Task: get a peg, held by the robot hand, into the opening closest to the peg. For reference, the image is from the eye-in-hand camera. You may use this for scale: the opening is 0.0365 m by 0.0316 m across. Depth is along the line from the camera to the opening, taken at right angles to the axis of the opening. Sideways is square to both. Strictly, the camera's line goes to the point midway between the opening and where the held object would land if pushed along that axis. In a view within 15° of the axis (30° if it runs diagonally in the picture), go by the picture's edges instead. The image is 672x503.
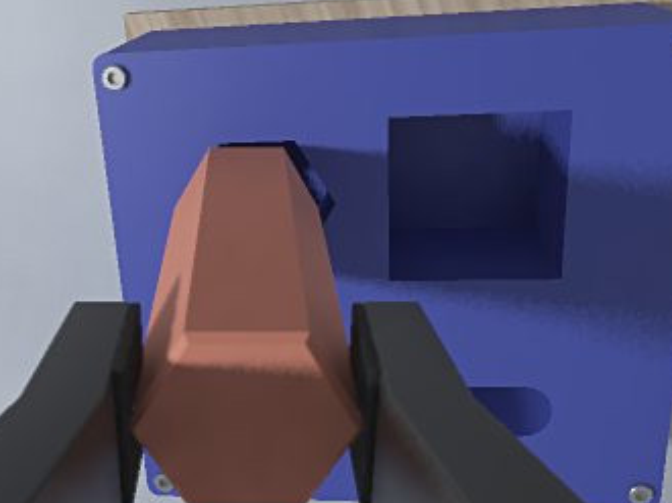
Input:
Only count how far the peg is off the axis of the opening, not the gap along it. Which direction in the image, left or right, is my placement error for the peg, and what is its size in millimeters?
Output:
Left, 3 mm
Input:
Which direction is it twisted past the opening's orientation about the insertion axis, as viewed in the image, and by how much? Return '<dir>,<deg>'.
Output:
clockwise,4
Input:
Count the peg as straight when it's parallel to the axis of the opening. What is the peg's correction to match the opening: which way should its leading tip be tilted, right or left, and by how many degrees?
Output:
Right, 8 degrees
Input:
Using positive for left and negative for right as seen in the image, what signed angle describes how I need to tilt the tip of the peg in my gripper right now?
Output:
-8°
